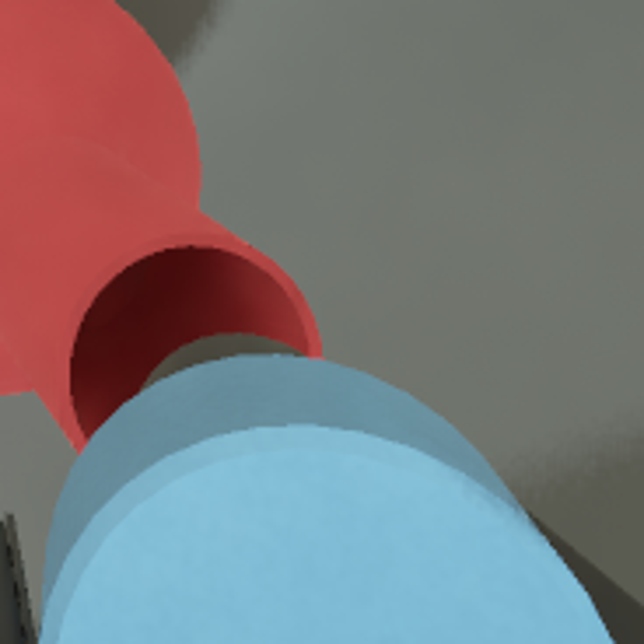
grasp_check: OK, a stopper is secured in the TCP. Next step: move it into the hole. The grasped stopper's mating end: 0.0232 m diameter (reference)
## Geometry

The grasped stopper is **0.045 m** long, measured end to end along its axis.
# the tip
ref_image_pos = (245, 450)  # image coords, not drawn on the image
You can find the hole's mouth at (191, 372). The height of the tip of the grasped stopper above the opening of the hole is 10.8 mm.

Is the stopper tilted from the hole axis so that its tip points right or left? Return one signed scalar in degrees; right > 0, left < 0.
18
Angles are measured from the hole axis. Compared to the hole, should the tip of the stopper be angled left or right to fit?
Left.
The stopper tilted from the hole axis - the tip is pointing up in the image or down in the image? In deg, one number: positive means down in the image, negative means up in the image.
4
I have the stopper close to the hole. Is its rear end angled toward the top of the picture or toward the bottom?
Top
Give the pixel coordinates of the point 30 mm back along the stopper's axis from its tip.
(292, 610)
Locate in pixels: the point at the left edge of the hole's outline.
(69, 377)
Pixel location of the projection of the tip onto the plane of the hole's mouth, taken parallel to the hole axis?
(197, 401)
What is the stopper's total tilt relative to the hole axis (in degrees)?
18°
